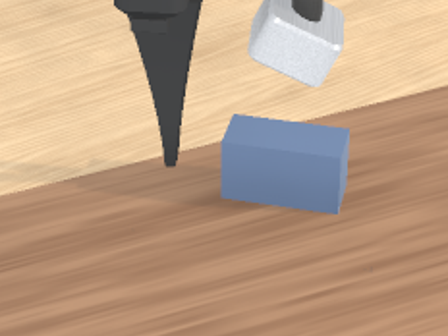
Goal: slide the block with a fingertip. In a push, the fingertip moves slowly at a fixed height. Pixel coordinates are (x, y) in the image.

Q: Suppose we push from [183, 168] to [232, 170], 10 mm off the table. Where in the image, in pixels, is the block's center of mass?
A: [285, 163]

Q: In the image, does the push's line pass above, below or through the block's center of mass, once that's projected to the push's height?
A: Through it

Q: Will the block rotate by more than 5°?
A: No.
